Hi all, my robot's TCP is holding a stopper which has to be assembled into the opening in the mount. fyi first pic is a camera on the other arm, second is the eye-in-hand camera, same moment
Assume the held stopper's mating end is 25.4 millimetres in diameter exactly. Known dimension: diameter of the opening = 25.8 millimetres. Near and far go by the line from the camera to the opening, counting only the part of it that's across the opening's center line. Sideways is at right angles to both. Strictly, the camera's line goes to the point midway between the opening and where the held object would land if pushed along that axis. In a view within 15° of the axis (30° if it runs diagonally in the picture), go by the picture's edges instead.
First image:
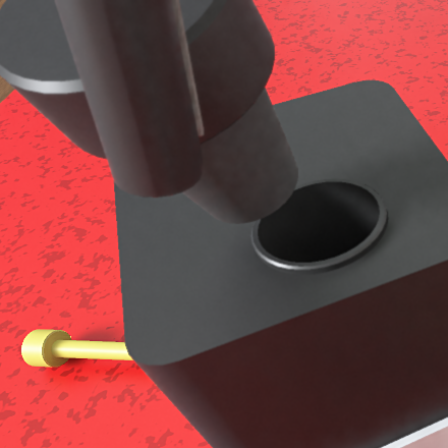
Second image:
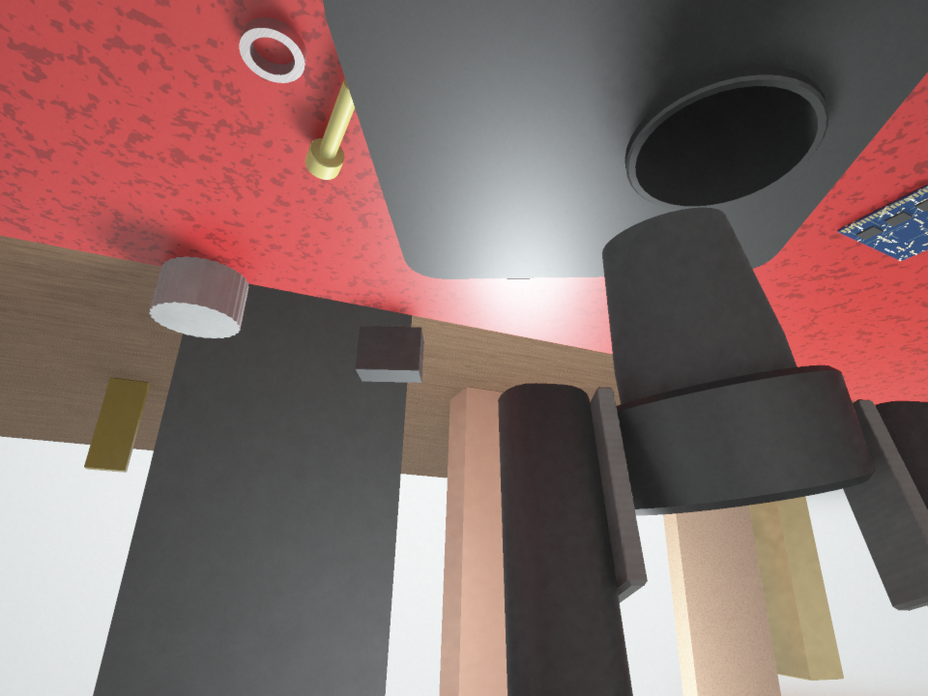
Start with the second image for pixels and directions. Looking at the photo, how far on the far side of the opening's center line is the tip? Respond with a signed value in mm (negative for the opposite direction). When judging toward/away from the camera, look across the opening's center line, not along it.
7

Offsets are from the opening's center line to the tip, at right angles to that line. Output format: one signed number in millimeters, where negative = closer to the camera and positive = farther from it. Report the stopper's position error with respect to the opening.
7

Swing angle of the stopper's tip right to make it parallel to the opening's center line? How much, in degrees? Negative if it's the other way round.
6

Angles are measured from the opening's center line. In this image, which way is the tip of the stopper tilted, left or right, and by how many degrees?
Left, 6 degrees

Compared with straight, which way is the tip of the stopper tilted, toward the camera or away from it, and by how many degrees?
Toward the camera, 12°
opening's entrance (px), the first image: (319,219)
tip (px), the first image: (250,183)
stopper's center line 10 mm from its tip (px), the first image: (225,150)
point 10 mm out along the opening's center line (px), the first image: (305,181)
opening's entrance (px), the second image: (721,154)
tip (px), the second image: (662,238)
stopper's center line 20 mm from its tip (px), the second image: (694,352)
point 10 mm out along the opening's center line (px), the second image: (732,207)
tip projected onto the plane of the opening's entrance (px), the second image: (656,197)
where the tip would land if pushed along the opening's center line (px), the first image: (265,214)
